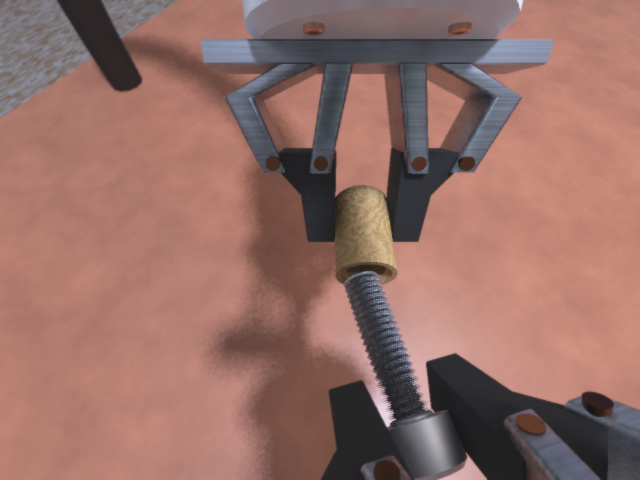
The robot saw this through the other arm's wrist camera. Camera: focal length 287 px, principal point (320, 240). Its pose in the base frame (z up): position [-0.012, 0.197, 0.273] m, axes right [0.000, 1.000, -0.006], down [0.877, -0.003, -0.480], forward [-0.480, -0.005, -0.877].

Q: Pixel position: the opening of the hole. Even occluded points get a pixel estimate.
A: (366, 275)
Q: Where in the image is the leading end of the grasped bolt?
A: (360, 279)
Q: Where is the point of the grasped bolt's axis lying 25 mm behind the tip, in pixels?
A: (388, 356)
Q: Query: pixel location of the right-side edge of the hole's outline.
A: (386, 274)
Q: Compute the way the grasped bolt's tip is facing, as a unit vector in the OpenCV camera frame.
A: [-0.25, -0.81, 0.53]
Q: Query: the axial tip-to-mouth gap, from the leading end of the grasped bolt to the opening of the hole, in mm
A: 2 mm
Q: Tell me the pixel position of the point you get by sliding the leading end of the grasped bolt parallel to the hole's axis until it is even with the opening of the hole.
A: (359, 274)
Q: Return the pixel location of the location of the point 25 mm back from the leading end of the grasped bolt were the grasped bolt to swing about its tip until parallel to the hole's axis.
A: (366, 360)
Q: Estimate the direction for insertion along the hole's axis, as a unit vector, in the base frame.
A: [-1.00, 0.00, -0.05]
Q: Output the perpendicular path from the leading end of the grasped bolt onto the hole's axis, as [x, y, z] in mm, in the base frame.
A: [0.0, 2.3, -0.9]
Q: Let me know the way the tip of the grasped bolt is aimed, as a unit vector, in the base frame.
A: [-0.97, -0.25, -0.07]
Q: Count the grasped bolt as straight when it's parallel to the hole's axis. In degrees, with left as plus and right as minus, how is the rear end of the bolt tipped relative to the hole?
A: -14°
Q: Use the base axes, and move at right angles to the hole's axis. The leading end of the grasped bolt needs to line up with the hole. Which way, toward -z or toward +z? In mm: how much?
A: -z, 1 mm
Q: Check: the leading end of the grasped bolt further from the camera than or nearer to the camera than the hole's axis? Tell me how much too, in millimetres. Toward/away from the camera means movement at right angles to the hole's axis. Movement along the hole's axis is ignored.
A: Nearer, 1 mm
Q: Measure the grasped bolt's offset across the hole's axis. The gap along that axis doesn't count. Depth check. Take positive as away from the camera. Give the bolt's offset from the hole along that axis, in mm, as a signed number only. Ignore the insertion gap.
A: -1
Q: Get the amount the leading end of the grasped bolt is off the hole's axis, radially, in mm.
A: 2 mm
